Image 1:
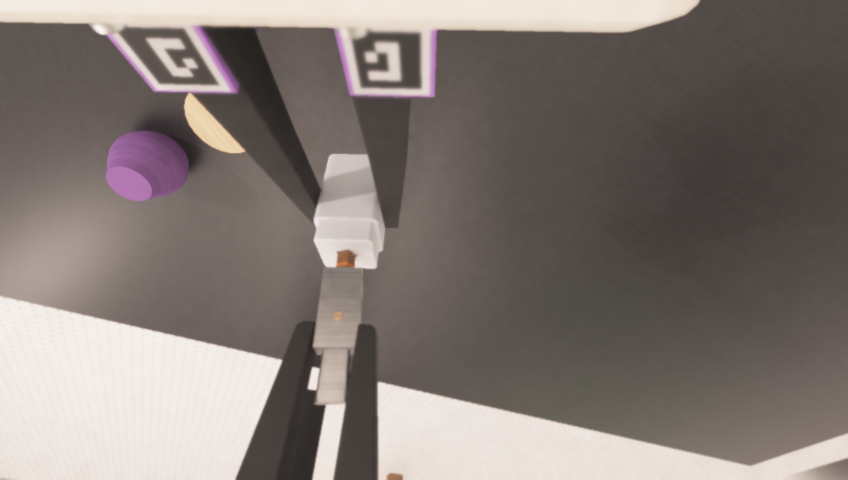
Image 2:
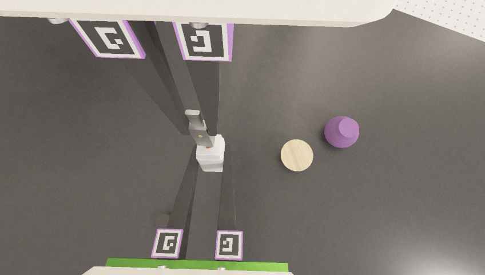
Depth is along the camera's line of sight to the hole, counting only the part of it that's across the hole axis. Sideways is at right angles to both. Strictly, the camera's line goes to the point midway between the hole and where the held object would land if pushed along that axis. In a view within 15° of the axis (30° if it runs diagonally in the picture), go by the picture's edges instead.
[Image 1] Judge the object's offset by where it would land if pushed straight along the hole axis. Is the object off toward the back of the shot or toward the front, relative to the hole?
Toward the front
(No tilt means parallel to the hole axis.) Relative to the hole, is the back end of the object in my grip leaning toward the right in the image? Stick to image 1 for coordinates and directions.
Yes
